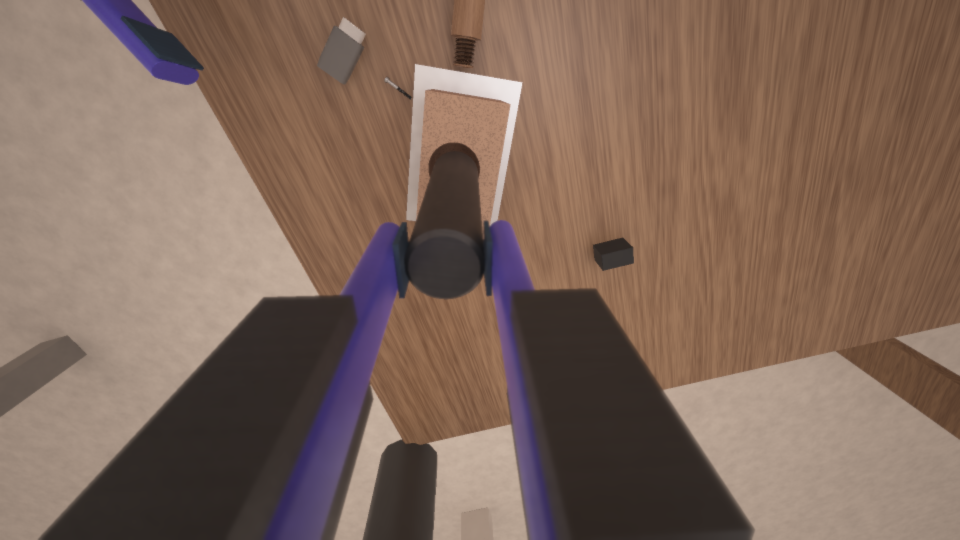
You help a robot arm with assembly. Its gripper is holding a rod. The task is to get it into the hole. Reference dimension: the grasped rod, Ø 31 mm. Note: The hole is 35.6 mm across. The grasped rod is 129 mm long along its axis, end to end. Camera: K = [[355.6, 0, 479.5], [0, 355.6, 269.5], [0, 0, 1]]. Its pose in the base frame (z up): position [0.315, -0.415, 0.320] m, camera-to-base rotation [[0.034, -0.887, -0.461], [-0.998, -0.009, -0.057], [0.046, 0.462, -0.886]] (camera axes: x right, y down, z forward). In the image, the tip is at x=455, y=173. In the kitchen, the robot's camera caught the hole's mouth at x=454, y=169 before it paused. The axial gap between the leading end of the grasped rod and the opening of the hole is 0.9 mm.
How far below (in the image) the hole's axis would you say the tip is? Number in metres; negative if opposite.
0.0027
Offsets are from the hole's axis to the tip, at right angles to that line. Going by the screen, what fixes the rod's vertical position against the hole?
Bring it higher
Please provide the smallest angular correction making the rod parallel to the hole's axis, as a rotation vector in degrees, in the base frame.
[1, 3, 0]
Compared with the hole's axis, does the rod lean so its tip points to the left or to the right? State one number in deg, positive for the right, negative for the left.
1
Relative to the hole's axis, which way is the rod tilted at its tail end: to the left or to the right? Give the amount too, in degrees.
1 degree left
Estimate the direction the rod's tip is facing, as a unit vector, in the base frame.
[0.06, -0.02, -1.00]
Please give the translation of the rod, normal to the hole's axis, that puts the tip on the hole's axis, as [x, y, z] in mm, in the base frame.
[2.6, 0.9, 0.0]
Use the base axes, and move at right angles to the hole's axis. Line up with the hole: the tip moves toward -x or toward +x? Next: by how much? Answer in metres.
0.0026 m +x
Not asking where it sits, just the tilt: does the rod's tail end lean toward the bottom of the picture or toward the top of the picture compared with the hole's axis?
Down
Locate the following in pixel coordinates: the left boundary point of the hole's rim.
x=428, y=169
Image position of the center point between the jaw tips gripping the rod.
x=446, y=246
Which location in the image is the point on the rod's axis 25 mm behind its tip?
x=454, y=184
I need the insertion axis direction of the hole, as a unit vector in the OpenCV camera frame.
[-0.05, -0.46, 0.89]
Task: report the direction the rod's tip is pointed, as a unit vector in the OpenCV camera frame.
[-0.03, -0.51, 0.86]
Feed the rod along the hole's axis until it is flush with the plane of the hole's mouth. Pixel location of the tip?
x=455, y=173
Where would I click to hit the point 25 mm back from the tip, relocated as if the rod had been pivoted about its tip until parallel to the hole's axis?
x=454, y=182
